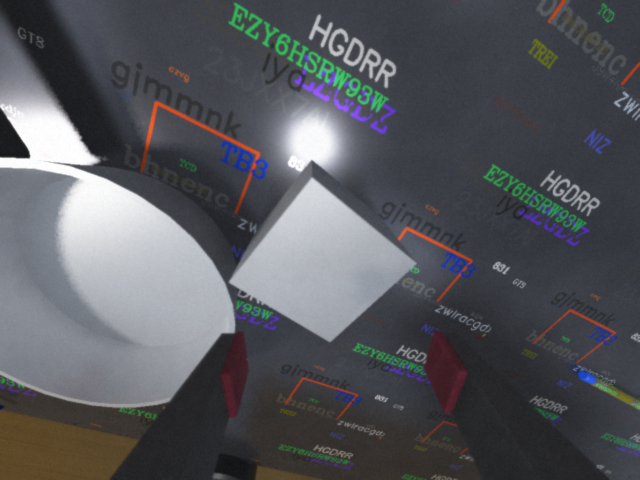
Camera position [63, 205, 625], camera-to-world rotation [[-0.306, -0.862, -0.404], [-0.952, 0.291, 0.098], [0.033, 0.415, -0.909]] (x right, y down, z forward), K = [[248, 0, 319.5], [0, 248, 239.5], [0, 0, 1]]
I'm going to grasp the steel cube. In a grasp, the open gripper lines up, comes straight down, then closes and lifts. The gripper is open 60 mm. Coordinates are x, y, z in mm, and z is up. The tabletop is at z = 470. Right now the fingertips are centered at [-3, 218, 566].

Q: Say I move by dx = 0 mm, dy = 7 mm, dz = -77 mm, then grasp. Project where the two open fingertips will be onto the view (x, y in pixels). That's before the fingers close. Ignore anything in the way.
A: [266, 250] and [364, 251]

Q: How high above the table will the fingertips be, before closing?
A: 19 mm

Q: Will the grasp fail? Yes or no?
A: Yes
